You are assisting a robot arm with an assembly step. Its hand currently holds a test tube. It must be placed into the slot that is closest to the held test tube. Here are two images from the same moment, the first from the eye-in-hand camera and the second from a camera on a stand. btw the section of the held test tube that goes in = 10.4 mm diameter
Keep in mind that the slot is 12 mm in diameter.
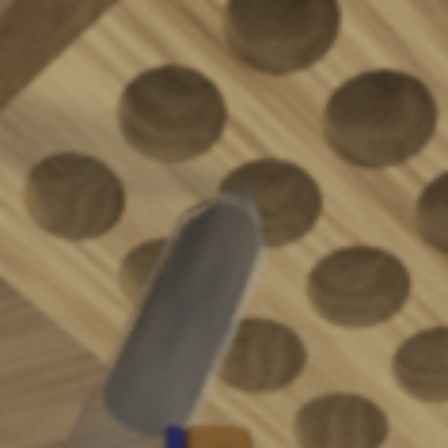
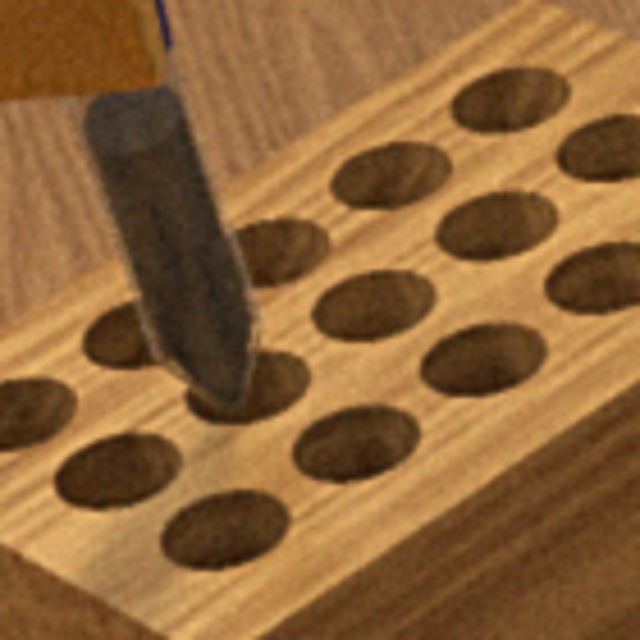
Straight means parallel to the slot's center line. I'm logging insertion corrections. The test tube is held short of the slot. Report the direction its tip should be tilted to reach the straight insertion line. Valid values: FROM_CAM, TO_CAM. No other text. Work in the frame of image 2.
TO_CAM
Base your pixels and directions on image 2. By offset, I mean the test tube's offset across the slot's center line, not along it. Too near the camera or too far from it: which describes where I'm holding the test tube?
Too near the camera.
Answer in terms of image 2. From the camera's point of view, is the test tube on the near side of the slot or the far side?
The near side.
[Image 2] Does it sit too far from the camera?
No.
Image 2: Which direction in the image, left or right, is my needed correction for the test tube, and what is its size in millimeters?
Right, 1.8 mm
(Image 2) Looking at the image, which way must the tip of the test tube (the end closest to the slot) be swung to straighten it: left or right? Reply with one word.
left
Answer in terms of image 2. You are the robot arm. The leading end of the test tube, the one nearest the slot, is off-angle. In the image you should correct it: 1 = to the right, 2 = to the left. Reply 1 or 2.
2
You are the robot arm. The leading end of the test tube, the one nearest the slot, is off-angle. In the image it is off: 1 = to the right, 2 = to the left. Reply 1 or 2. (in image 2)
1
